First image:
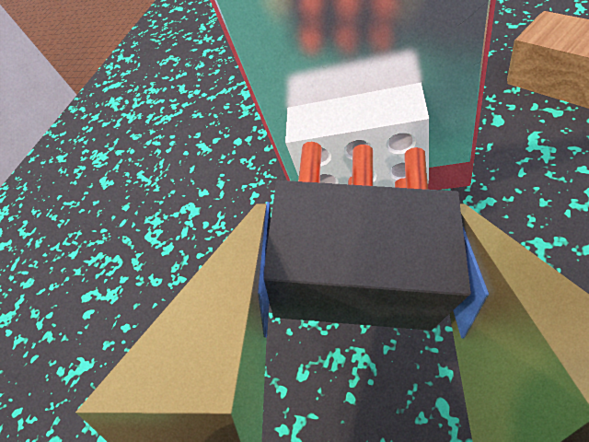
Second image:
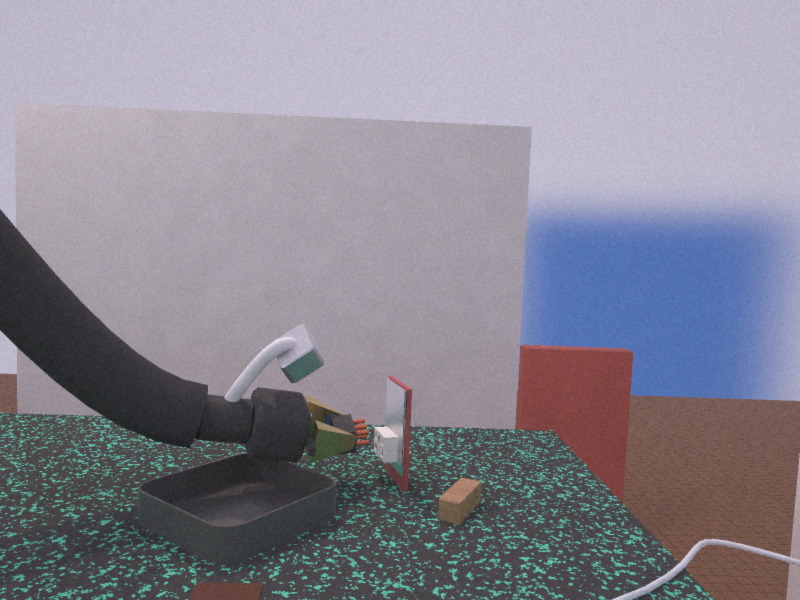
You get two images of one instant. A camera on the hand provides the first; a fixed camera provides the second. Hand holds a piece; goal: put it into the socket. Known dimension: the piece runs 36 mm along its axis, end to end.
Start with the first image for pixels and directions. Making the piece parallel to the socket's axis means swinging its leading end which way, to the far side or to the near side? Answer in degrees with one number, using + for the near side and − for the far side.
-5.0
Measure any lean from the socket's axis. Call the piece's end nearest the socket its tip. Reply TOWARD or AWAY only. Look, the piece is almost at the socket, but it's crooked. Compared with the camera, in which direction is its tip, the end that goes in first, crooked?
TOWARD
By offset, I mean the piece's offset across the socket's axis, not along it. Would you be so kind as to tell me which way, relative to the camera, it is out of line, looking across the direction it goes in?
Toward the camera
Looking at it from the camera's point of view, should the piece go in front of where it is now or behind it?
behind
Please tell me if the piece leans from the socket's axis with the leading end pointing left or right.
right
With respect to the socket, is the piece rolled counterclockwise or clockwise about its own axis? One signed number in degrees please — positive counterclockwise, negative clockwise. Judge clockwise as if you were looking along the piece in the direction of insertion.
-13.8
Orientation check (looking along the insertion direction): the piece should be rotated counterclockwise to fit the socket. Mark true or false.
True
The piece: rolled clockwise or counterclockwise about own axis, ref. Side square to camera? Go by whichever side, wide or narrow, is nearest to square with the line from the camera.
clockwise
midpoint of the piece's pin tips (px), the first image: [360, 166]
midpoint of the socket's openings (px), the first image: [360, 164]
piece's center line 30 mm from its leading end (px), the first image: [358, 280]
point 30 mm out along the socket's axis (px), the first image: [367, 251]
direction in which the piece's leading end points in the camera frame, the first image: [0.08, -0.87, 0.48]
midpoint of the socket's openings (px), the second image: [378, 444]
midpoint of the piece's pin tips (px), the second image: [366, 431]
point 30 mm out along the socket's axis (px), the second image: [351, 446]
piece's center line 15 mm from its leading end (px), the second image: [352, 432]
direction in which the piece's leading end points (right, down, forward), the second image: [0.97, -0.06, 0.22]
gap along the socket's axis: 15 mm
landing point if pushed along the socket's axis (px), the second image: [379, 430]
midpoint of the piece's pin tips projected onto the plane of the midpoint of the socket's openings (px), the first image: [356, 125]
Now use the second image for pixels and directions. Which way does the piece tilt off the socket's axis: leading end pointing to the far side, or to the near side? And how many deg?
near side, 5.8 degrees
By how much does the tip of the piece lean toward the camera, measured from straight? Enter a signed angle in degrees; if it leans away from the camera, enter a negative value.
5.8°
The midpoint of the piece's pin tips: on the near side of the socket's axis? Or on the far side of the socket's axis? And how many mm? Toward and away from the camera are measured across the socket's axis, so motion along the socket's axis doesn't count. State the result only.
near side, 6 mm
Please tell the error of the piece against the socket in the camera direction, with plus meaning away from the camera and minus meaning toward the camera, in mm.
-6 mm
